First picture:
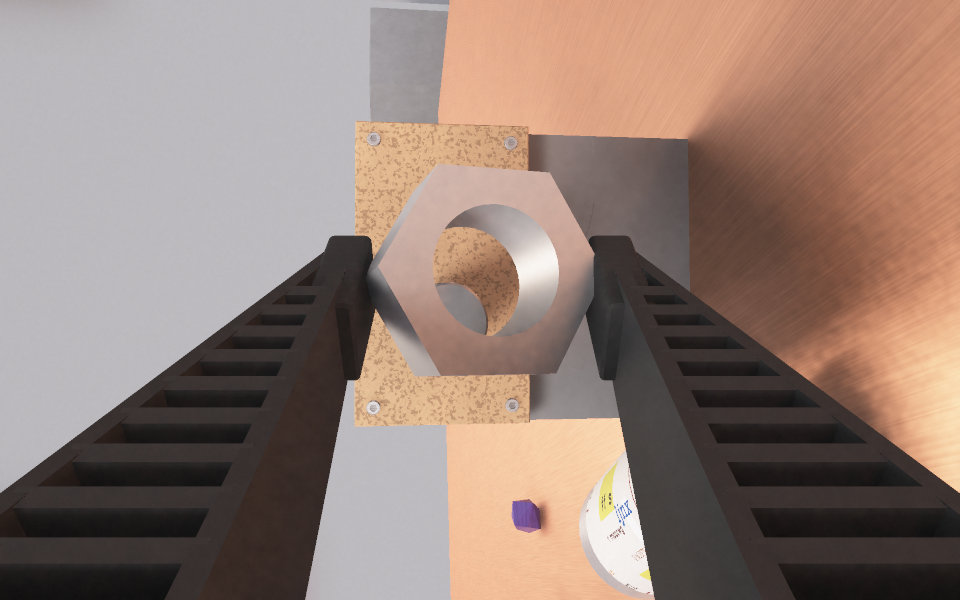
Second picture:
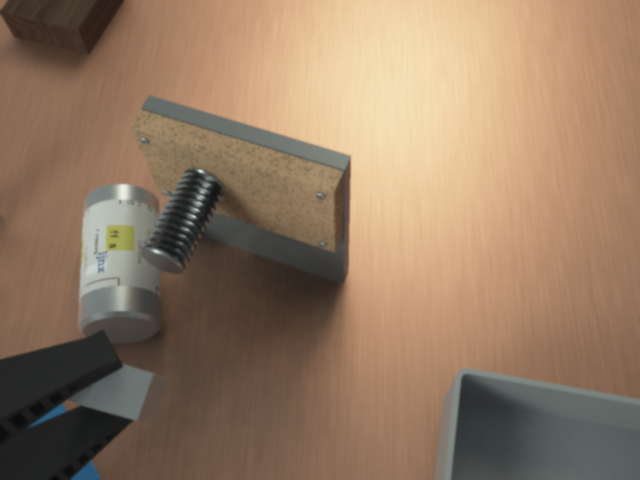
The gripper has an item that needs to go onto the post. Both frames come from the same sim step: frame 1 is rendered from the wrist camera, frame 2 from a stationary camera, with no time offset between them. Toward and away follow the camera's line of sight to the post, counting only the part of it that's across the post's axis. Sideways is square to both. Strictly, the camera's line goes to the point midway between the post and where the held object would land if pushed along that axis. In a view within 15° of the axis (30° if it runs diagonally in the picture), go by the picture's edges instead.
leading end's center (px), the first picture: (464, 284)
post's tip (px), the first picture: (448, 322)
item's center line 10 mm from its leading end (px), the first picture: (483, 276)
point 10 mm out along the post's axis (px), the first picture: (451, 322)
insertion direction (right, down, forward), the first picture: [-0.12, 0.04, 0.99]
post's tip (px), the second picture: (160, 262)
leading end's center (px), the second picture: (122, 364)
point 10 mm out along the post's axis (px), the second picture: (149, 283)
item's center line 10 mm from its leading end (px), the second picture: (113, 390)
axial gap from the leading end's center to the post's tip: 43 mm
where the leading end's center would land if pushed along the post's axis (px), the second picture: (175, 266)
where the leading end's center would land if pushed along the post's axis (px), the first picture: (446, 294)

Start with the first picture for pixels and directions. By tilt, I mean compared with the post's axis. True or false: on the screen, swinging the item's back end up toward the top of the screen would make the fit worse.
True

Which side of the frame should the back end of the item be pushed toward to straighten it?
Left

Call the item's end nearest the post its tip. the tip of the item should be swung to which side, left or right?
right

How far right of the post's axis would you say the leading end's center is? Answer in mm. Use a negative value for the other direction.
-1

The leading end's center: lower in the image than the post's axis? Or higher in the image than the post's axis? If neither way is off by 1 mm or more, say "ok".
higher

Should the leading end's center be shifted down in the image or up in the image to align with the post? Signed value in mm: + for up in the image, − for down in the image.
-7

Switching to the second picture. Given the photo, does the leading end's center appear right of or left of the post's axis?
right

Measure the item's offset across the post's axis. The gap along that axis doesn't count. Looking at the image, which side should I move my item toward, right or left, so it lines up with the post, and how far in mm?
Left, 6 mm
